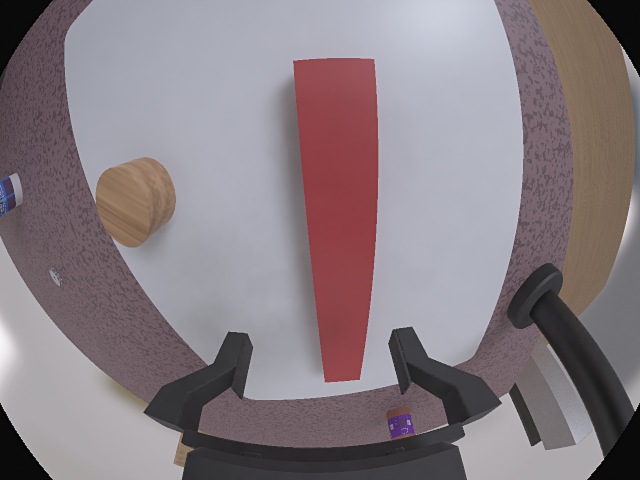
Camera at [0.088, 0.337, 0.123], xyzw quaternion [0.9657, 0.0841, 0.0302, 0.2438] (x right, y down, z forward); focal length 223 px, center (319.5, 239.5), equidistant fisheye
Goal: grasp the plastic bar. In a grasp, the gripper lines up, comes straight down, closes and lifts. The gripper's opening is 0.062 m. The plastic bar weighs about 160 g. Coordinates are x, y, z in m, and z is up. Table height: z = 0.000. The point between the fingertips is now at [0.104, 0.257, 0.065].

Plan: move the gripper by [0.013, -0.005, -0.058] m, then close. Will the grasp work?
Yes.
